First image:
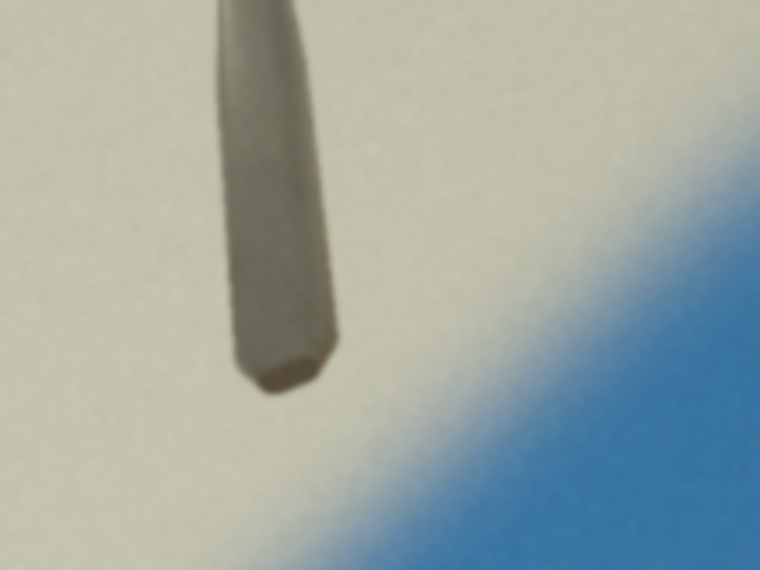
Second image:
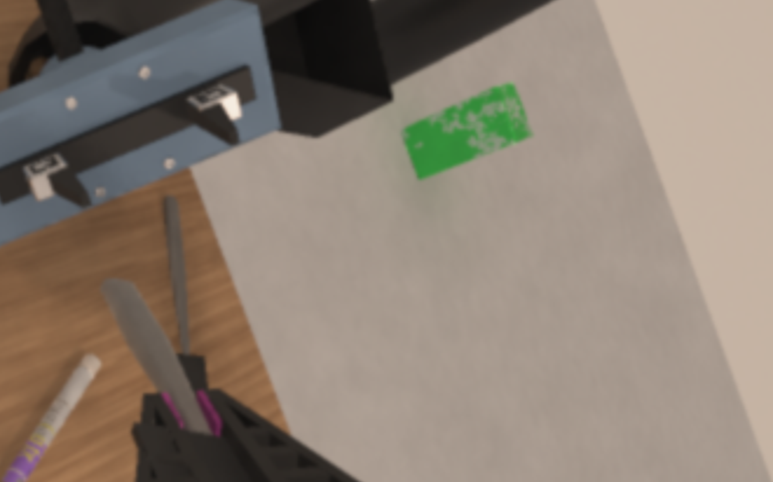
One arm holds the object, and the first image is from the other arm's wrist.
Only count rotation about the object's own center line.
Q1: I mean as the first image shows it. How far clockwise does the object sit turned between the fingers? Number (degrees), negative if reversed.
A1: -15
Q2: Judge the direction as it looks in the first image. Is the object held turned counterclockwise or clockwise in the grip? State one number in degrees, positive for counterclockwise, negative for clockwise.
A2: 15
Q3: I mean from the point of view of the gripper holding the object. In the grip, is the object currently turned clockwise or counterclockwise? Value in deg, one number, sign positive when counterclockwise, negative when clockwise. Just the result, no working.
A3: -15
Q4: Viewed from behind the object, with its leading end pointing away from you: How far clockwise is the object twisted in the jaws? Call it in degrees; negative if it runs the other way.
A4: 15
